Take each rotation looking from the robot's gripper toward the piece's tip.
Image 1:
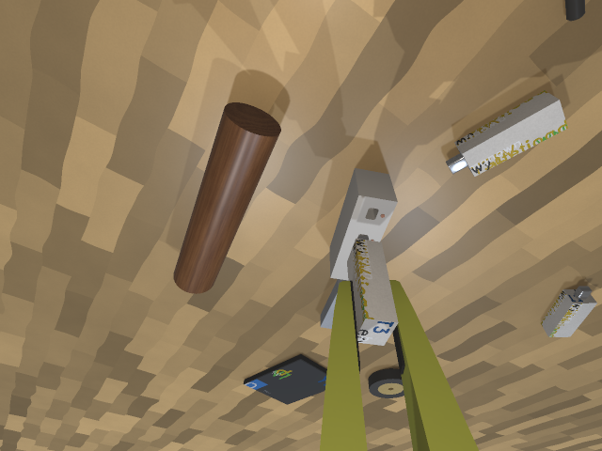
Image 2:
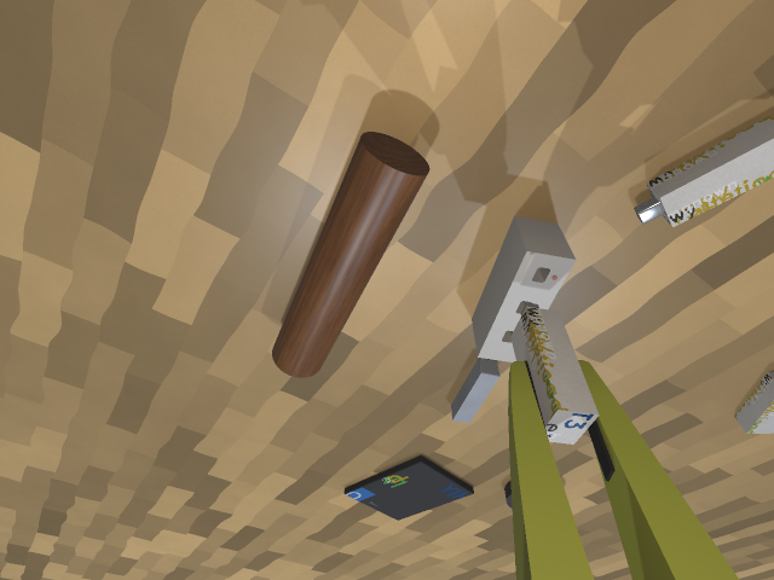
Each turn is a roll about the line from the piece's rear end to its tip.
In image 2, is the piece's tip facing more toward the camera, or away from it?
away
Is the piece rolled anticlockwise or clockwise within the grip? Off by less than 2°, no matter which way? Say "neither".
clockwise
